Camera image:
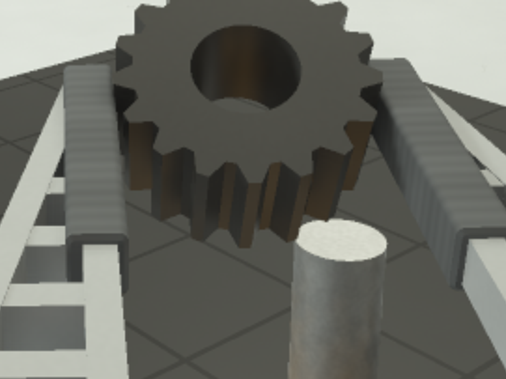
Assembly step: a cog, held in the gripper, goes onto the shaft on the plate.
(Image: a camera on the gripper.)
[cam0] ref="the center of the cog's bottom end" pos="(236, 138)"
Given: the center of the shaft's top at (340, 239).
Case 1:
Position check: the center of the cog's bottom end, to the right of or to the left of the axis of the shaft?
Left

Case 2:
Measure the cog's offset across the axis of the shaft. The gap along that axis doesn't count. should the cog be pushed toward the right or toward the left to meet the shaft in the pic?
toward the right

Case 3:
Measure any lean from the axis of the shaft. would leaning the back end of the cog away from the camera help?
yes

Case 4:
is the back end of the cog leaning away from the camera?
no

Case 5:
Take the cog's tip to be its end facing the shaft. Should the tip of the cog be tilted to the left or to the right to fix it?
The tip should be tilted to the right.

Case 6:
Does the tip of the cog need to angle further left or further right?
Further right

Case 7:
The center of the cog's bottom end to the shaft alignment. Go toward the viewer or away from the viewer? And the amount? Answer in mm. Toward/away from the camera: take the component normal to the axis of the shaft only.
Away, 14.0 mm

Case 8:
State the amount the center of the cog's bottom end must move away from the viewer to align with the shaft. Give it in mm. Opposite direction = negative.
14.0
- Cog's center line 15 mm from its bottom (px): (245, 70)
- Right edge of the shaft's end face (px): (386, 242)
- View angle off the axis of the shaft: 63°
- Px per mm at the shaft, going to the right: 7.2
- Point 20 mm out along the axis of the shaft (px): (348, 110)
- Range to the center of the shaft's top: 17.5 cm
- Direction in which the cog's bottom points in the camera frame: [0.07, 0.60, 0.79]
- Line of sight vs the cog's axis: 33°
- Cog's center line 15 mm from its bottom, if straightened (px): (239, 29)
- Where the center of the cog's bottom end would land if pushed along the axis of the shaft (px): (232, 278)
